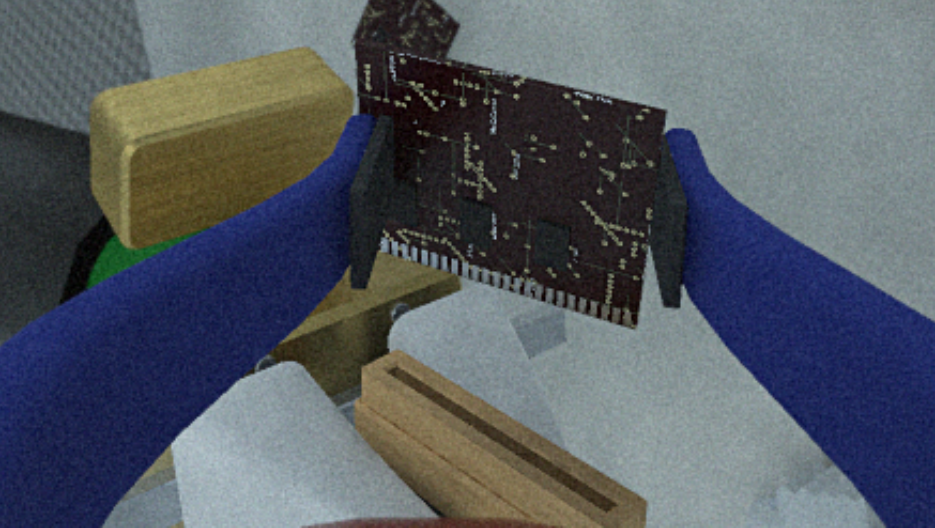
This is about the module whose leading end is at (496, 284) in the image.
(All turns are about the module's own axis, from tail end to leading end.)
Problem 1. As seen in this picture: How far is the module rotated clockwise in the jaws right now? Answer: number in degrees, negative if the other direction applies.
18
